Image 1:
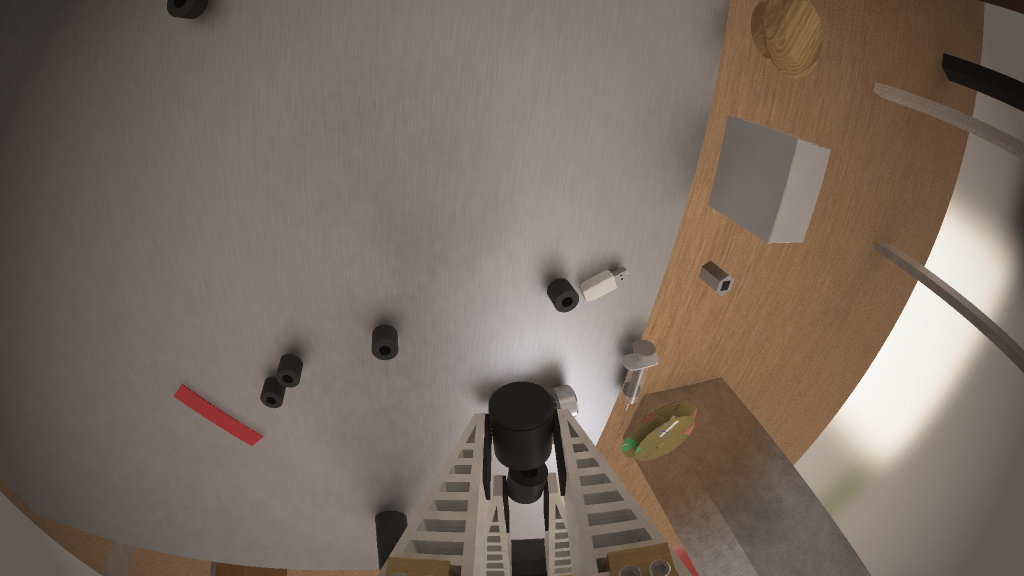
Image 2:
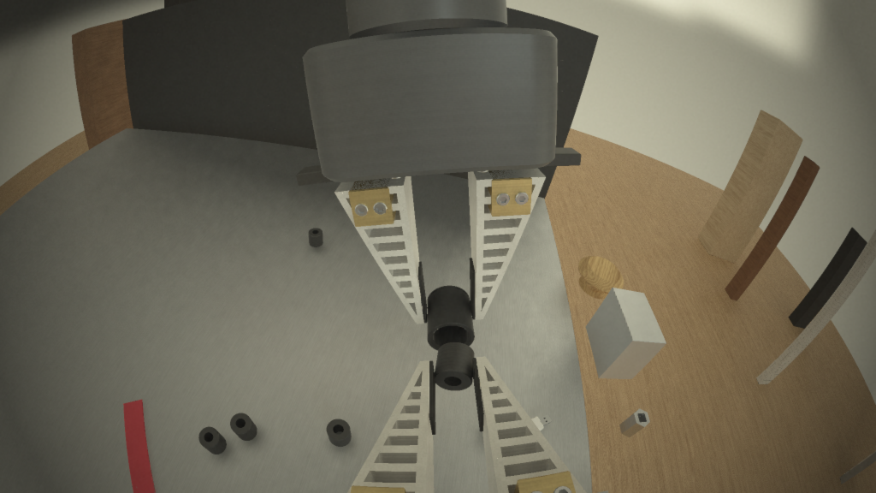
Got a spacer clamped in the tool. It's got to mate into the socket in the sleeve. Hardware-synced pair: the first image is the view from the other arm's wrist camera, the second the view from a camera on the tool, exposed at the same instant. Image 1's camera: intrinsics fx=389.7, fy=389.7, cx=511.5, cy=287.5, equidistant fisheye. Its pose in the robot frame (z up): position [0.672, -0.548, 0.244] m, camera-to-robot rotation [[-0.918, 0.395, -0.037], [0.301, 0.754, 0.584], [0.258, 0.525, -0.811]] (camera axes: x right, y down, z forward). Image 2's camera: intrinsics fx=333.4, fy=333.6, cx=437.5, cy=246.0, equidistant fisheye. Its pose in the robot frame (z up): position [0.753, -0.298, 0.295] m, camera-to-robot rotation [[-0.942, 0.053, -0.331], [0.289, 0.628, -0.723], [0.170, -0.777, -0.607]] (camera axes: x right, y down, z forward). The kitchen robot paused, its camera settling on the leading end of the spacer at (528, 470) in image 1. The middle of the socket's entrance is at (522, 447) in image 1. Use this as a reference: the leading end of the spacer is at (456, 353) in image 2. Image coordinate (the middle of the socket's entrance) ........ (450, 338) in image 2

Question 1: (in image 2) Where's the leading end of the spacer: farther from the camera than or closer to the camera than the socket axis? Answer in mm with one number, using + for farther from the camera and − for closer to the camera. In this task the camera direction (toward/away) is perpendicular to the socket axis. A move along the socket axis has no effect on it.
-4.1
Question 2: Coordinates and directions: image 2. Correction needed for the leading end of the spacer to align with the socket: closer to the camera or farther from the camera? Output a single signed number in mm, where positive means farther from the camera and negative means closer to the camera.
4.1
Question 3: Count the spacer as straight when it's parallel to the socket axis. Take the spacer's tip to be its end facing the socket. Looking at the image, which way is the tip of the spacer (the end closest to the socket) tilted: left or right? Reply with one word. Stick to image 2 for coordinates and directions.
right
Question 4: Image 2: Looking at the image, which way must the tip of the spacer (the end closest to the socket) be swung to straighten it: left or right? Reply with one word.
left
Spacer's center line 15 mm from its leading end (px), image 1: (524, 486)
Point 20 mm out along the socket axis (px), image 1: (524, 470)
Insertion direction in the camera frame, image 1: [-0.05, -0.87, -0.50]
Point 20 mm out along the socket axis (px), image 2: (452, 368)
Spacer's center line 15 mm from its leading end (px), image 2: (453, 377)
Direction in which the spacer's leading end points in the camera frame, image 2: [0.12, -0.55, 0.82]
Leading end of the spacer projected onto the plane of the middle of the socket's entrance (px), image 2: (454, 333)
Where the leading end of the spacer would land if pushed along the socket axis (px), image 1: (528, 454)
